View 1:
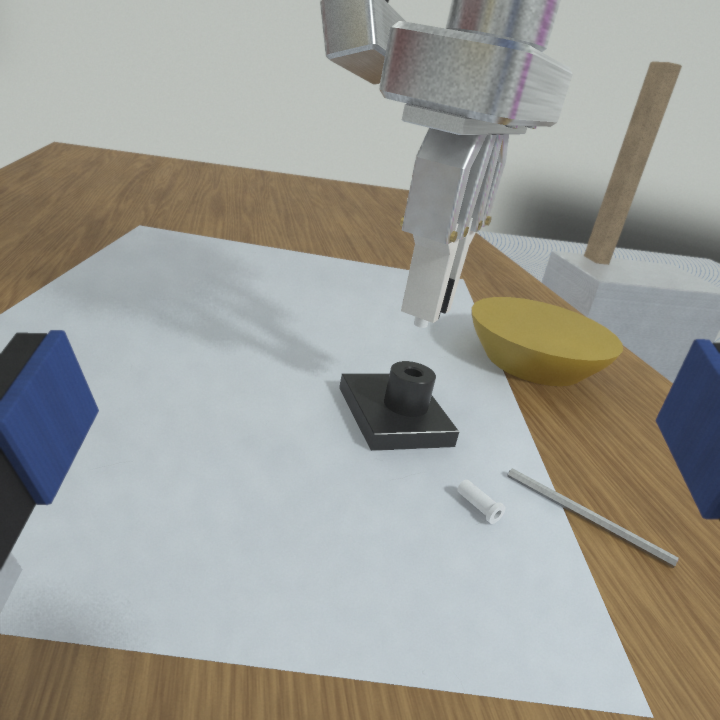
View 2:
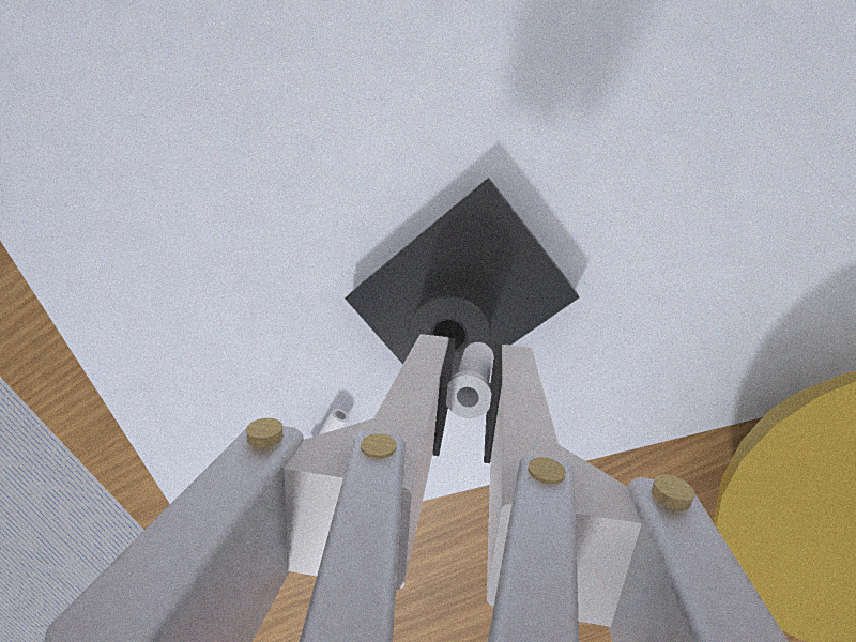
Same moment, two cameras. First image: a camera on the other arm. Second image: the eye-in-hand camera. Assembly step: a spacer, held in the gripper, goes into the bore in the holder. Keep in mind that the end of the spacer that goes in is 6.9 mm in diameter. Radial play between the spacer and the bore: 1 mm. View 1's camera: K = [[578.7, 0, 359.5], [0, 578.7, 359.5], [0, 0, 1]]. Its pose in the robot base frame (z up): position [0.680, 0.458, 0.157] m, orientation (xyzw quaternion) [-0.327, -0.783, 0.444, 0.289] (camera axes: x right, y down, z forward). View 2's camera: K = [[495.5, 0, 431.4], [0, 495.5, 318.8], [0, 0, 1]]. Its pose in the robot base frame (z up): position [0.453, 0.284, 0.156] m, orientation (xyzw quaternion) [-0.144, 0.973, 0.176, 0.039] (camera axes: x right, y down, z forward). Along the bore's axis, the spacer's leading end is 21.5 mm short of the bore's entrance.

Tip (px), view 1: (420, 324)
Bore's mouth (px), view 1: (413, 371)
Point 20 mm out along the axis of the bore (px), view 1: (422, 335)
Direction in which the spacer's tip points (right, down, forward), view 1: [-0.13, 0.86, 0.49]
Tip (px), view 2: (478, 356)
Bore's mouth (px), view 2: (448, 336)
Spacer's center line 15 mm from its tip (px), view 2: (470, 385)
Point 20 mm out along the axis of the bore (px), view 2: (440, 366)
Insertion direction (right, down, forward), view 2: [0.13, -0.33, 0.94]
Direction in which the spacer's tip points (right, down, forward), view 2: [0.19, -0.32, 0.93]
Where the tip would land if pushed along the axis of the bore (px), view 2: (481, 324)
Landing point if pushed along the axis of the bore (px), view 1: (411, 362)

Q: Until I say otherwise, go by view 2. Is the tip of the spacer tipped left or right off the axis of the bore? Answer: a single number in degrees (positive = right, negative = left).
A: 4

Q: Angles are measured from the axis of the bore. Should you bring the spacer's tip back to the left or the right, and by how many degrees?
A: The left, 4°

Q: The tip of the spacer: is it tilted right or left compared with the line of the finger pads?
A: Right

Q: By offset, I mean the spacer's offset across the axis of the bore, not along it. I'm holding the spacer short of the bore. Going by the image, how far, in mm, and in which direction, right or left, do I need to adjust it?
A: 8.2 mm, left

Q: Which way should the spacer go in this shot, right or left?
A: It should go left.

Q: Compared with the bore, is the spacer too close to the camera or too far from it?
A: Too close

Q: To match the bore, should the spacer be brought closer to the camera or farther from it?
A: Farther

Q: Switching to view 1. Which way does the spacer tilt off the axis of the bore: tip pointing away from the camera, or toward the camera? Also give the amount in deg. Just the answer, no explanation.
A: 4 degrees away

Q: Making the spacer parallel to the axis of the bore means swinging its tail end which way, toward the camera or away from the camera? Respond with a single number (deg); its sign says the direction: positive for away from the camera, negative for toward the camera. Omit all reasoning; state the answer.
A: 4

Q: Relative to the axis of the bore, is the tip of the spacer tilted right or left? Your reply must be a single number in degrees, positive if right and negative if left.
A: 1

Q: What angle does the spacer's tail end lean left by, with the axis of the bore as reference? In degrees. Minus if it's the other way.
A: 1

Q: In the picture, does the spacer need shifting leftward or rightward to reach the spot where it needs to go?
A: It needs shifting rightward.

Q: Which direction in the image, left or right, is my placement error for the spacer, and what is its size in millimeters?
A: Left, 1.8 mm
